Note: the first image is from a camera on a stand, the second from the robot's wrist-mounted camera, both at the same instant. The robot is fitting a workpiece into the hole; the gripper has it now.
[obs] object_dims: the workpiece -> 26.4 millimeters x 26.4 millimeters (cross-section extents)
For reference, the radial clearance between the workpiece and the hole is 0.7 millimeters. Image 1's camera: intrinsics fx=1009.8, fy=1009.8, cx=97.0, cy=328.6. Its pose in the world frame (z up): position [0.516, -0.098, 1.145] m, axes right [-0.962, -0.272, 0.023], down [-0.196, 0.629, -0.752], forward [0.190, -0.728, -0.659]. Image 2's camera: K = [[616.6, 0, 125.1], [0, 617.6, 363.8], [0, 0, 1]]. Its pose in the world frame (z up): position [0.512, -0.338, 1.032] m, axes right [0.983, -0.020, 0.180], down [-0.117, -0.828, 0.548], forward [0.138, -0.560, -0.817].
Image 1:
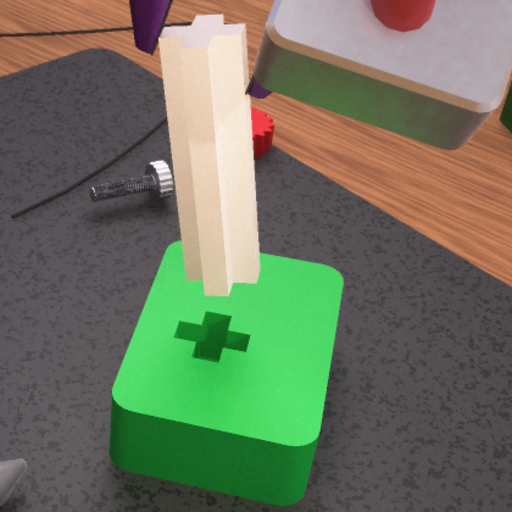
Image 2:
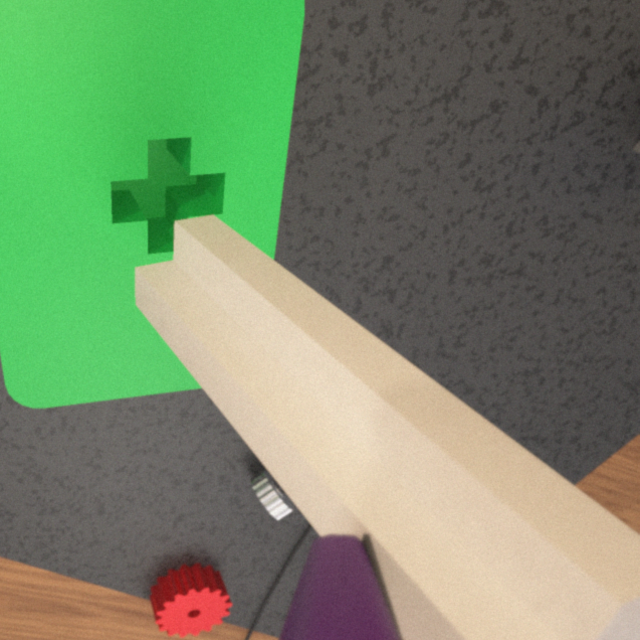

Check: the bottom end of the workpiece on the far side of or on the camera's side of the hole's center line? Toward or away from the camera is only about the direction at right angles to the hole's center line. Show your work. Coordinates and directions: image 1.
Image 1: tip at [223, 275], hole at [212, 336]
Image 2: tip at [191, 275], hole at [168, 198]
Let g be the gap along the axis, d the offset away from image 1's camera, and s the offset to the right in image 1
s ≈ 1.1 mm
In image 1 it looks 23.1 mm out along the axis: 0.75 g + 0.66 d = 23.1
In image 2 it looks -5.7 mm across the axis (right is positive): -0.49 d - 0.87 s = -5.7
Solving: g = 22.3 mm, d = 9.7 mm
Final answer: Far side
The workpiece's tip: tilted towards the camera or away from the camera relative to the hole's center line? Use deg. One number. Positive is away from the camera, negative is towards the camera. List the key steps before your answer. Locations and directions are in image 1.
If it were straight, the workpiece would be seen about 52° from end-on
It's seen about 55° from end-on
Its rear end leans 55 - 52 = 3° away from the camera, so its tip points towards the camera
Final answer: -3
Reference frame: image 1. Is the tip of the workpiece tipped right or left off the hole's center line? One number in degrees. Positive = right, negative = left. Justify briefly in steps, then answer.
Tip at [223, 275]
50 mm back along its center line: [212, 155]
If it were straight, that would be at [238, 159]
The difference has a component of 26.2 px left
At about 2.94 px/mm, that's 26.2 / 2.94 = 8.9 mm
Its rear end leans asin(8.9 / 50) = 10° that way, so its tip points right
Final answer: +10
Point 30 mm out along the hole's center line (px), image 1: [220, 273]
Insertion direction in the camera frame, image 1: [-0.02, 0.75, 0.66]
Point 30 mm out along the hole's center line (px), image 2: [203, 247]
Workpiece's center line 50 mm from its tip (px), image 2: [329, 410]
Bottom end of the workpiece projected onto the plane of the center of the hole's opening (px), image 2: [167, 237]
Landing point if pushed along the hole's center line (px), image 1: [217, 320]
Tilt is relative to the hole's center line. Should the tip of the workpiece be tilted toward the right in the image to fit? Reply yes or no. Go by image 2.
yes
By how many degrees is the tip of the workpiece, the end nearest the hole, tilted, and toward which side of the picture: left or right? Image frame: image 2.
10° to the left
